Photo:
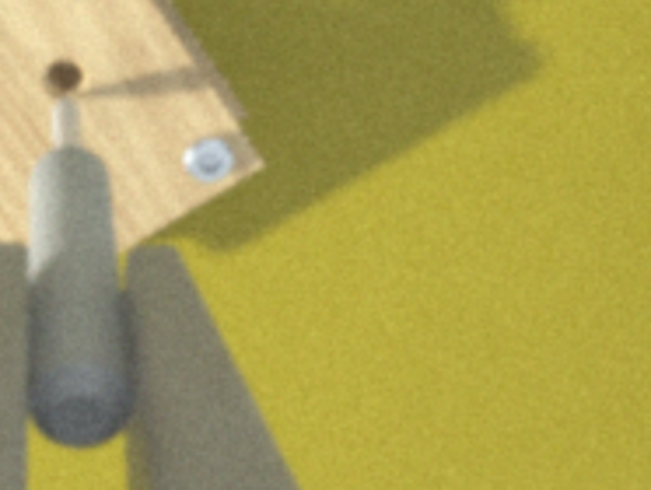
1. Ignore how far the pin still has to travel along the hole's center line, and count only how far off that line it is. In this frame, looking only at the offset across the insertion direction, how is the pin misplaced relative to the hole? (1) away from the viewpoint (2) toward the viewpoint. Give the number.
1

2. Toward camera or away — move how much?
2.4 mm toward the camera.
